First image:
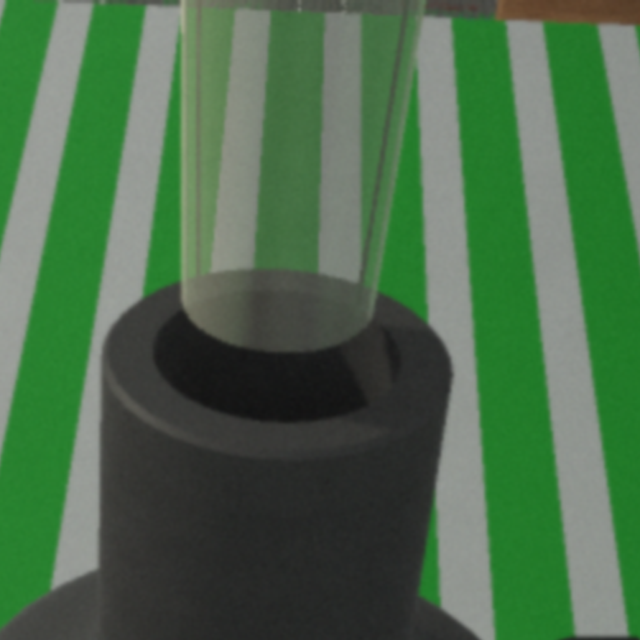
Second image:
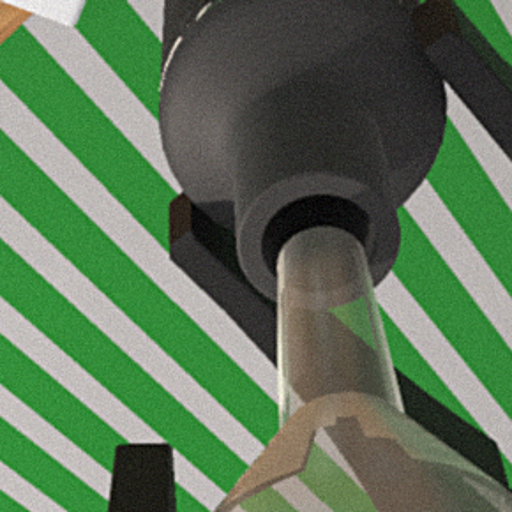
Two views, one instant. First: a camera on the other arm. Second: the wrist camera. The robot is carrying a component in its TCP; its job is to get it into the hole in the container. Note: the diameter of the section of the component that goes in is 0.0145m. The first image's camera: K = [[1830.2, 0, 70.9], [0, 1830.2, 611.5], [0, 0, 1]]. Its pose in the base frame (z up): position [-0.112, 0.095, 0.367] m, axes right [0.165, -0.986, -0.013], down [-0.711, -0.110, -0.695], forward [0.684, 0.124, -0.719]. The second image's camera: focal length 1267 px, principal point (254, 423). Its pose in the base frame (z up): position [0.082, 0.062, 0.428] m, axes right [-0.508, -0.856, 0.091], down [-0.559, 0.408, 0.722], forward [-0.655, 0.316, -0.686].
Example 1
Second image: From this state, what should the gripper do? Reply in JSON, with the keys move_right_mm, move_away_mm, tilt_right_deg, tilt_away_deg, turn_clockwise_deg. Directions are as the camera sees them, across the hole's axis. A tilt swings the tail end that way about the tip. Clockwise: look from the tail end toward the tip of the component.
{"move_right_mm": 0.0, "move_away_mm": -0.5, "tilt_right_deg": 0, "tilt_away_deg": 0, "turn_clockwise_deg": 0}

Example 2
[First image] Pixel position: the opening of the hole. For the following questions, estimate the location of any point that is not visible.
(276, 353)

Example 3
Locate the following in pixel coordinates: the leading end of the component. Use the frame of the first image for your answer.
(277, 301)

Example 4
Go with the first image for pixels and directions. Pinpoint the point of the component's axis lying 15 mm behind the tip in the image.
(297, 66)

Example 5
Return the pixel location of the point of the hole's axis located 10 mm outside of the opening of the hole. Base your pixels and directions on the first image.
(288, 208)

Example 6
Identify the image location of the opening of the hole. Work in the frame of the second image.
(319, 244)

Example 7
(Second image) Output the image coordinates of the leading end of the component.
(321, 264)

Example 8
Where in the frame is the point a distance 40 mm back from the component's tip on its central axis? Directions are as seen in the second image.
(348, 475)

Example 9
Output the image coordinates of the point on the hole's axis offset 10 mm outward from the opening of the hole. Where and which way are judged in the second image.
(324, 288)

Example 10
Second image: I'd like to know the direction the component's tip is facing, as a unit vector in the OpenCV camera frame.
[-0.03, -0.66, 0.75]

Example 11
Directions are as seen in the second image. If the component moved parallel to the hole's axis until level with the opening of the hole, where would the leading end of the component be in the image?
(319, 247)

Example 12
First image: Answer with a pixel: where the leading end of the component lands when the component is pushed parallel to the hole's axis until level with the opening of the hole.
(273, 356)
